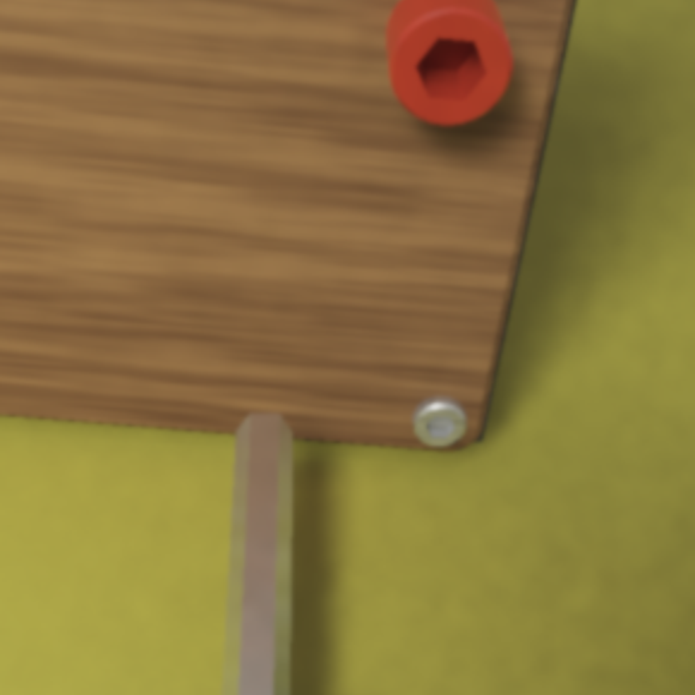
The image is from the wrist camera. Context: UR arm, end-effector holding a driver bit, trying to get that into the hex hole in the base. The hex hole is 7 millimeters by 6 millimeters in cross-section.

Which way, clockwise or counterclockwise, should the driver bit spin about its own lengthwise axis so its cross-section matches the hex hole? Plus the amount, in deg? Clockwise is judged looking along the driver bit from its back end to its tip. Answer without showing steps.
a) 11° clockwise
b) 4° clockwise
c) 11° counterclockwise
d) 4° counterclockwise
b
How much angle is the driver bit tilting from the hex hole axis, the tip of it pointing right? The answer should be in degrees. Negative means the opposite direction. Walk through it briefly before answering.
Tip at (264, 429)
30 mm back along its center line: (257, 641)
If it were straight, that would be at (259, 622)
The difference has a component of 4.0 px left
At about 10.92 px/mm, that's 4.0 / 10.92 = 0.4 mm
Its back end leans asin(0.4 / 30) = 1° that way, so its tip points right
Answer: +1
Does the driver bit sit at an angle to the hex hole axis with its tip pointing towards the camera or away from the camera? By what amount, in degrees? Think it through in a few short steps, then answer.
Tip at (264, 429)
30 mm back along its center line: (257, 641)
If it were straight, that would be at (259, 622)
The difference has a component of 20.4 px away from the camera
At about 8.07 px/mm, that's 20.4 / 8.07 = 2.5 mm
Its back end leans asin(2.5 / 30) = 5° that way, so its tip points towards the camera
Answer: Towards, 5°
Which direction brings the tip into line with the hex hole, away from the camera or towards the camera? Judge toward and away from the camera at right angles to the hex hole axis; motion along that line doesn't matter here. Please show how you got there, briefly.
Tip at (264, 429), hex hole at (451, 69)
Gap along the axis ≈ 6.7 mm
Pushed straight in, it lands at (265, 394)
Its miss has a component of 310.7 px away from the camera
Scale that way ≈ 8.6 px/mm
Offset = 310.7 / 8.6 = 36.1 mm
Answer: Towards
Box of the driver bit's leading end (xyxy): [237, 410, 291, 448]
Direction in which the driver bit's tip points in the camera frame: [0.00, -0.66, 0.75]
